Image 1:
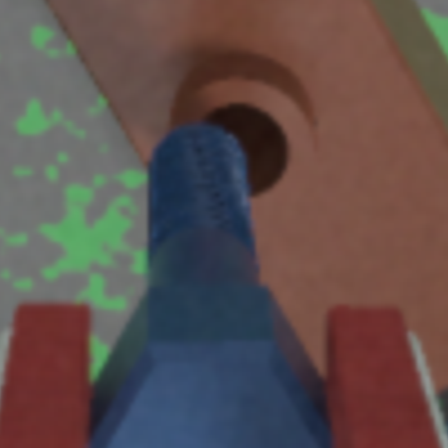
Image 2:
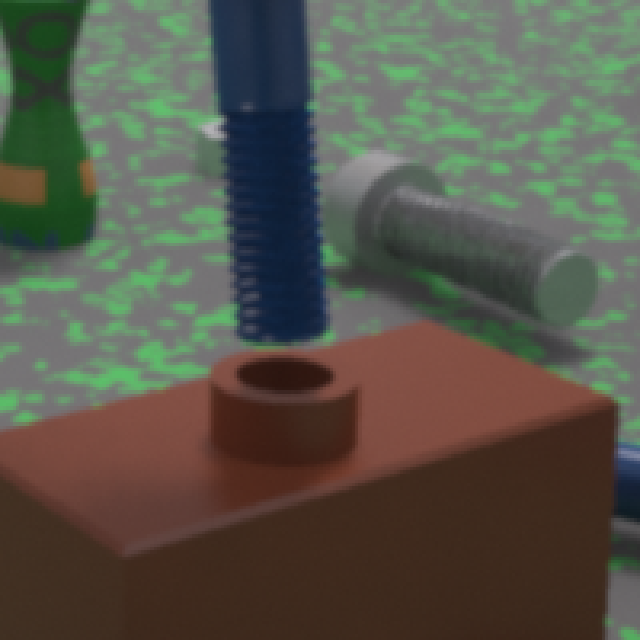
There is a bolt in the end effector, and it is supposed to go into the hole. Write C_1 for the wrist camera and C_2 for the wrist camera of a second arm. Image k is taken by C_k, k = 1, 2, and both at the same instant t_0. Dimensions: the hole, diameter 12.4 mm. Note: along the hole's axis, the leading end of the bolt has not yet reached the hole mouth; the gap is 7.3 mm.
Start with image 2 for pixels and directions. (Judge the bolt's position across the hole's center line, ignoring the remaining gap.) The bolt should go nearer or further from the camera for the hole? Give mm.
Further, 5.0 mm.
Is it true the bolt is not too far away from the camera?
Yes
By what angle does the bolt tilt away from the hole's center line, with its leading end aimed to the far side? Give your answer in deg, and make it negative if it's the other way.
-5
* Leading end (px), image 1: (196, 169)
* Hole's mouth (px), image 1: (239, 150)
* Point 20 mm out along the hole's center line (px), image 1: (231, 234)
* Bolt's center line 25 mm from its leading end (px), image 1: (202, 266)
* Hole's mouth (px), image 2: (284, 374)
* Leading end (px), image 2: (282, 333)
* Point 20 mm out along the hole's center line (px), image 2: (287, 221)
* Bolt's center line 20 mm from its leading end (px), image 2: (270, 171)
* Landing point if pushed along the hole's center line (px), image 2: (281, 389)
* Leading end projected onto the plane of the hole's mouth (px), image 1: (200, 141)
